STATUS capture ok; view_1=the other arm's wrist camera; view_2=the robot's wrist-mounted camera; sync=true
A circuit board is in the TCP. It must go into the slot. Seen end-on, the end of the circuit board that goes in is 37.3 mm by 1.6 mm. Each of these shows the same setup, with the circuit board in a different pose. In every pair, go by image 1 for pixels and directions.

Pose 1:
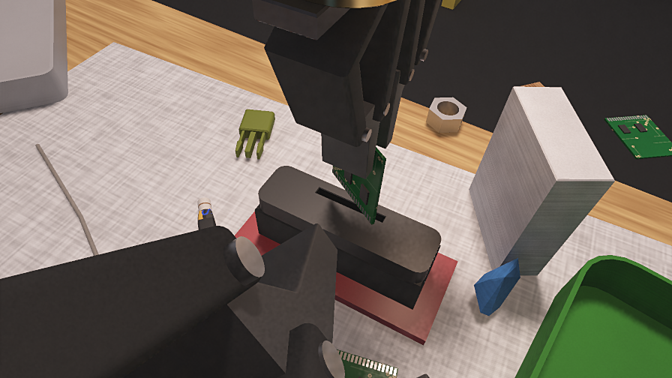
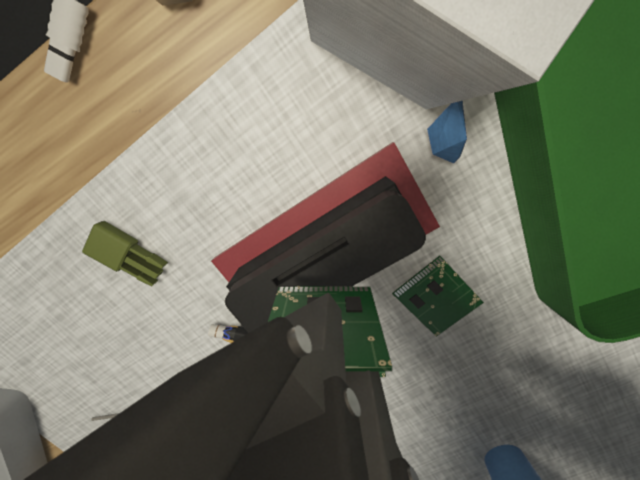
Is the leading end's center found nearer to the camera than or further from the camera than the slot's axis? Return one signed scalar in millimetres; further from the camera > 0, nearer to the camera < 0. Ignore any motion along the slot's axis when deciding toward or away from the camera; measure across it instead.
-8
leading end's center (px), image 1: (352, 197)
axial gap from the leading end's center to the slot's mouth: 16 mm

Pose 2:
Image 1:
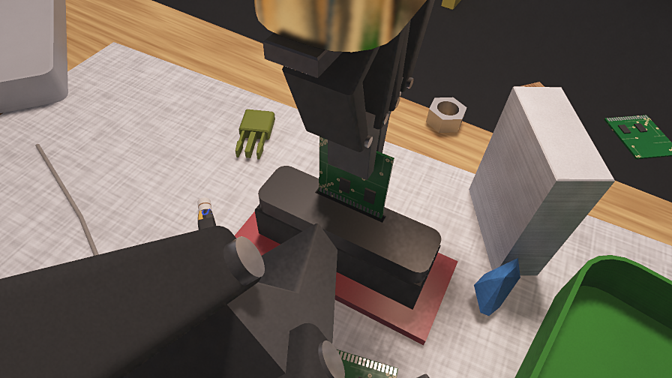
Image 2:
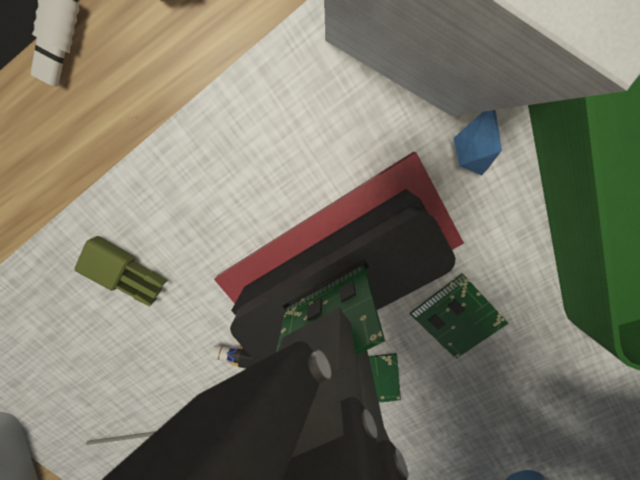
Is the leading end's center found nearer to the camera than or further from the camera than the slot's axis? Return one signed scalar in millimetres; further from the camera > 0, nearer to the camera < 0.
0
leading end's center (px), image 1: (349, 203)
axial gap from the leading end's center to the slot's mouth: 0 mm

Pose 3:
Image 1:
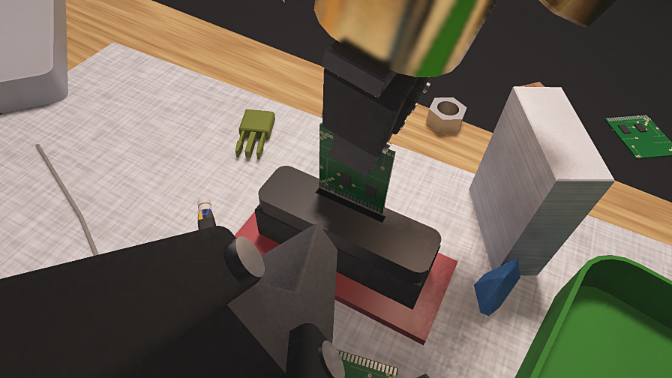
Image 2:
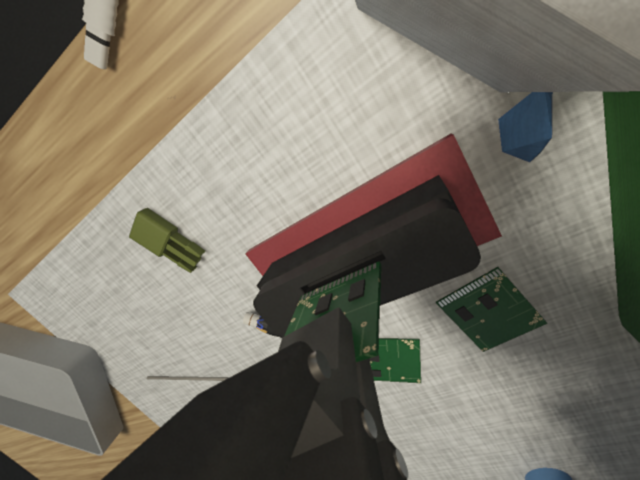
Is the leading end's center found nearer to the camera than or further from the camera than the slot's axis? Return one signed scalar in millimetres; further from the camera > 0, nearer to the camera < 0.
0
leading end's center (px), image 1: (350, 199)
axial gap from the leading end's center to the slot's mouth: 5 mm

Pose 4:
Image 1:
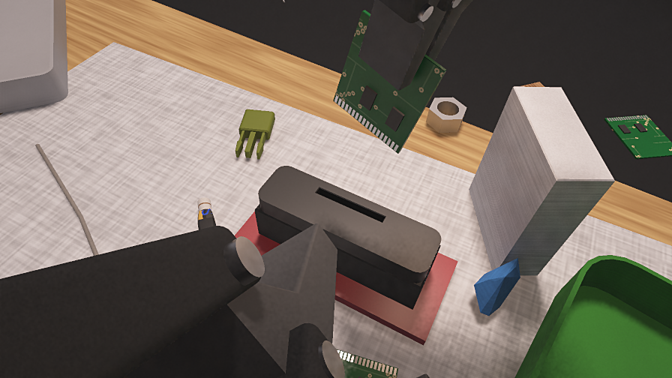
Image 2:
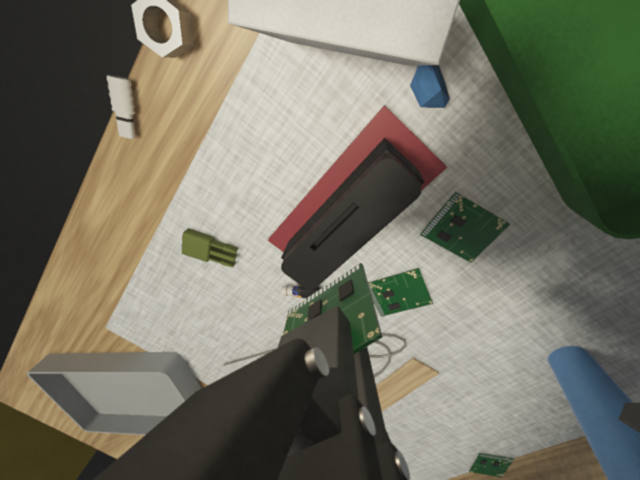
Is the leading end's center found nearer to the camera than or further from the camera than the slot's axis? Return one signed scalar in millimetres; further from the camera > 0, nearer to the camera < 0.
-1
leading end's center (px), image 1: (365, 126)
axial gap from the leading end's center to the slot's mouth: 57 mm
